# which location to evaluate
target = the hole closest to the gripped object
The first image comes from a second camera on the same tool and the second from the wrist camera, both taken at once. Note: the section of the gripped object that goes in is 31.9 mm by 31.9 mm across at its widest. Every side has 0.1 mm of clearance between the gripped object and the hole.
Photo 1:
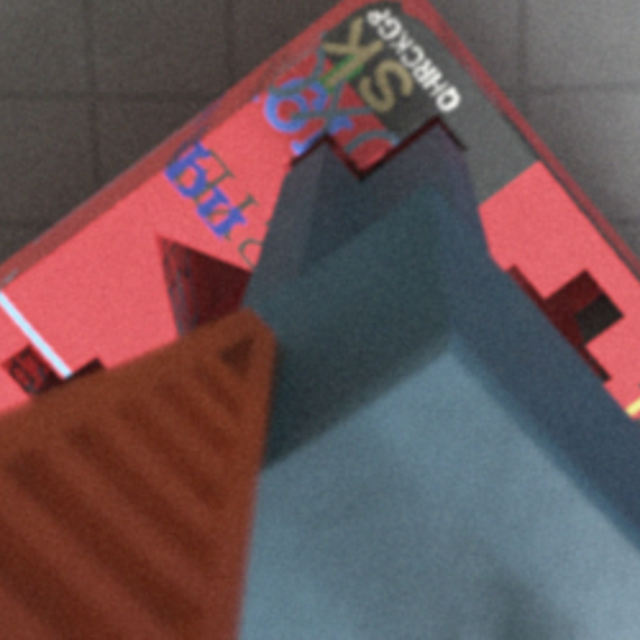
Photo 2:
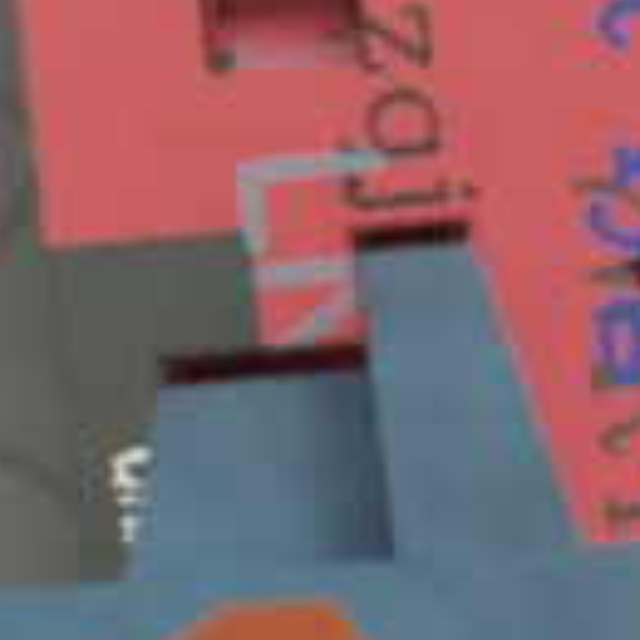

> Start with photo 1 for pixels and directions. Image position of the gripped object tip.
(391, 187)

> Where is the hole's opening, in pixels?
(391, 175)

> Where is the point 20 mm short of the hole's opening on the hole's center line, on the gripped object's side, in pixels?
(391, 205)

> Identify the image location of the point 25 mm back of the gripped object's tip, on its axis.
(392, 228)

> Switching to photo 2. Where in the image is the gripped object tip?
(328, 421)

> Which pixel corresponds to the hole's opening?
(325, 396)

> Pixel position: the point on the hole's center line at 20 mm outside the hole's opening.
(330, 463)

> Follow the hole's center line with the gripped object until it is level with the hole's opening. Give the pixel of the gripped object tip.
(326, 396)

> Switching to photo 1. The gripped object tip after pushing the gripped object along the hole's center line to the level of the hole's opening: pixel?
(391, 176)

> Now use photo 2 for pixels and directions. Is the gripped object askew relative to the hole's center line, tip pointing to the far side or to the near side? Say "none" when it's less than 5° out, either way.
none

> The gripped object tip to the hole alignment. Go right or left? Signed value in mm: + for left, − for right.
0

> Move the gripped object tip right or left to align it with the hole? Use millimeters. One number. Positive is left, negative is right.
0
